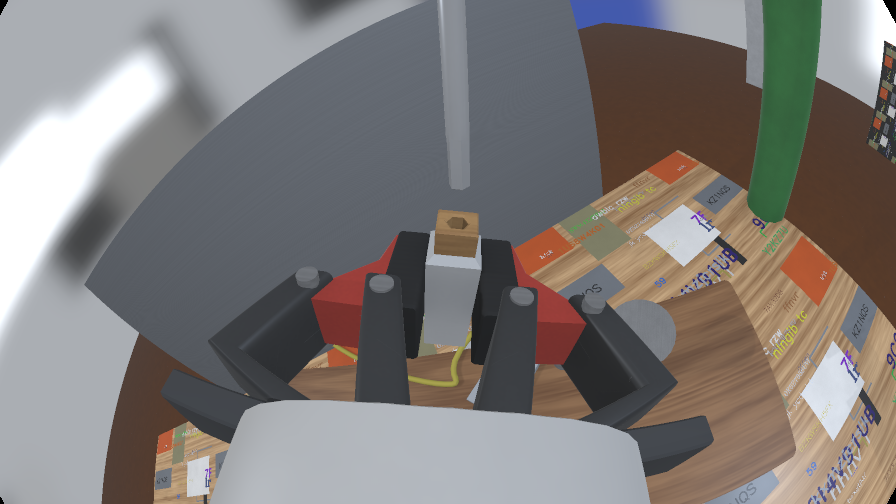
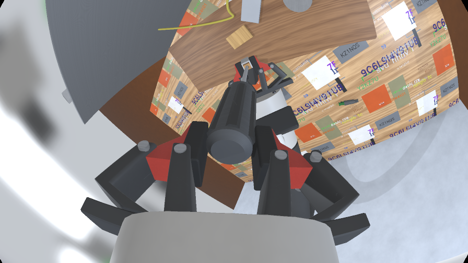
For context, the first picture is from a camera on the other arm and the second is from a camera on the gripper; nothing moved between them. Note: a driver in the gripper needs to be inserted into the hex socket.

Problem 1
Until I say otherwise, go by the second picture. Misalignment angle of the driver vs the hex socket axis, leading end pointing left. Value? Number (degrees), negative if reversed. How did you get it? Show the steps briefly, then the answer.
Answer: Leading end at (246, 67)
50 mm back along its center line: (243, 81)
If it were straight, that would be at (249, 78)
The difference has a component of 6.1 px left
At about 1.15 px/mm, that's 6.1 / 1.15 = 5.3 mm
Its tail end leans asin(5.3 / 50) = 6° that way, so its leading end points right
=> -6
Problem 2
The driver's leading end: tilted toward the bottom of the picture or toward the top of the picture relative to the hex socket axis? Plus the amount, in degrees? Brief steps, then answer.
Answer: Leading end at (246, 67)
50 mm back along its center line: (243, 81)
If it were straight, that would be at (249, 78)
The difference has a component of 2.7 px toward the bottom of the picture
At about 1.09 px/mm, that's 2.7 / 1.09 = 2.5 mm
Its tail end leans asin(2.5 / 50) = 3° that way, so its leading end points toward the top of the picture
=> 3 degrees up
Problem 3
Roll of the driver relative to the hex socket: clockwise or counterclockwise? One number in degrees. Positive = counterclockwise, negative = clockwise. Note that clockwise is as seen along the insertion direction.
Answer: -13
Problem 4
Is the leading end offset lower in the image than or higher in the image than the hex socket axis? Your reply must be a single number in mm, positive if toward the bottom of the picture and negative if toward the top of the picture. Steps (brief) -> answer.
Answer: Leading end at (246, 67), hex socket at (247, 66)
Gap along the axis ≈ 7.2 mm
Pushed straight in, it lands at (246, 65)
Its miss has a component of 1.0 px toward the top of the picture
Scale that way ≈ 0.8 px/mm
Offset = 1.0 / 0.8 = 1.2 mm
=> -1.2
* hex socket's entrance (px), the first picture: (457, 221)
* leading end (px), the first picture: (459, 185)
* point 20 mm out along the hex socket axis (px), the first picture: (468, 124)
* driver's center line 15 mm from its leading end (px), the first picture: (456, 108)
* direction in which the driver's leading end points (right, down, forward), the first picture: [0.06, 0.72, 0.69]
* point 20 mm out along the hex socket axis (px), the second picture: (248, 70)
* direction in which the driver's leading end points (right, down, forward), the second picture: [0.13, -0.61, 0.78]
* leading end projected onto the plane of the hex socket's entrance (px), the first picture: (456, 216)
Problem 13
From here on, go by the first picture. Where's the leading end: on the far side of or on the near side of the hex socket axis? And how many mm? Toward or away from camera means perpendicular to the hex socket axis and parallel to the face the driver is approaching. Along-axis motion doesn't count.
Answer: 1.6 mm to the far side
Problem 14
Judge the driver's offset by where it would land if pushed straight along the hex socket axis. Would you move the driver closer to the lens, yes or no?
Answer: Yes
